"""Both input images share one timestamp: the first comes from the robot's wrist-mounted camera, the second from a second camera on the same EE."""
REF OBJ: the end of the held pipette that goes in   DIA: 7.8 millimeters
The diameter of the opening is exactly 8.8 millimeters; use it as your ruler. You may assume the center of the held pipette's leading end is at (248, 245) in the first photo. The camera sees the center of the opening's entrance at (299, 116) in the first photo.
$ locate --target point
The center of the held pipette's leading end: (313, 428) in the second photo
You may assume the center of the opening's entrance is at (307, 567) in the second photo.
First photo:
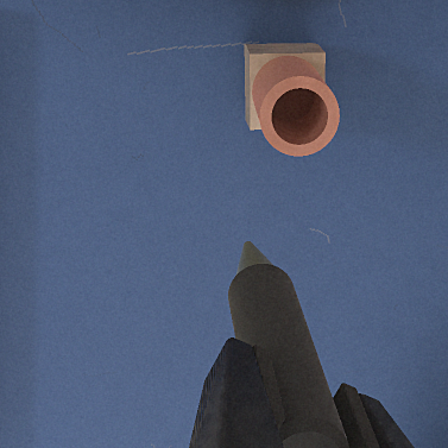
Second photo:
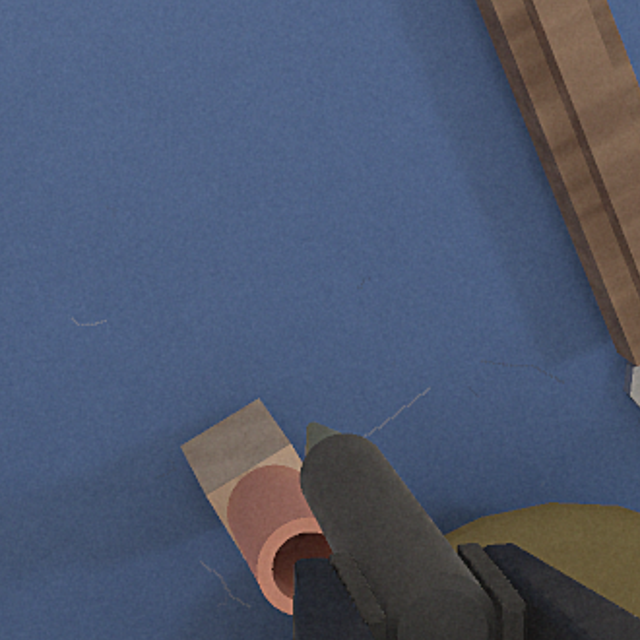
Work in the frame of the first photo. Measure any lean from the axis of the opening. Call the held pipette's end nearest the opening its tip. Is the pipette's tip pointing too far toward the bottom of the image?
No

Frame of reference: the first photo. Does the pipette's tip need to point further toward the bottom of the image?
Yes

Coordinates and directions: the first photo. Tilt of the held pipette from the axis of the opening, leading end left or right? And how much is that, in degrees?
left, 2 degrees

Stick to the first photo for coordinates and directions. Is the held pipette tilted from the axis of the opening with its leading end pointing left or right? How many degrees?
left, 2 degrees

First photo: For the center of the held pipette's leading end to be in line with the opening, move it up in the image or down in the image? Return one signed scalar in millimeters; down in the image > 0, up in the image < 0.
-17.8

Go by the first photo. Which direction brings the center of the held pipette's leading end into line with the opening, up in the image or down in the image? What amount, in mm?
up, 17.8 mm

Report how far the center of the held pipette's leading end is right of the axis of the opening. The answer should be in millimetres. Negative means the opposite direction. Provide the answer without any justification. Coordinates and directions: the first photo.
-8.5

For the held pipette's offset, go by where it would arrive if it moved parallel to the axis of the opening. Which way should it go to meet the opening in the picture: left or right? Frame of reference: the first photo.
Right
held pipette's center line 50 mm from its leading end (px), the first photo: (289, 399)
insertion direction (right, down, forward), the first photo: [-0.05, -0.37, 0.93]
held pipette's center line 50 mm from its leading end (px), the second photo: (406, 575)
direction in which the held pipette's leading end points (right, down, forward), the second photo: [-0.10, -0.16, 0.98]
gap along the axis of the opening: 9.4 mm
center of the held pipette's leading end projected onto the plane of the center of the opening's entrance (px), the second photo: (297, 408)
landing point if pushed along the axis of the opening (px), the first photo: (245, 228)
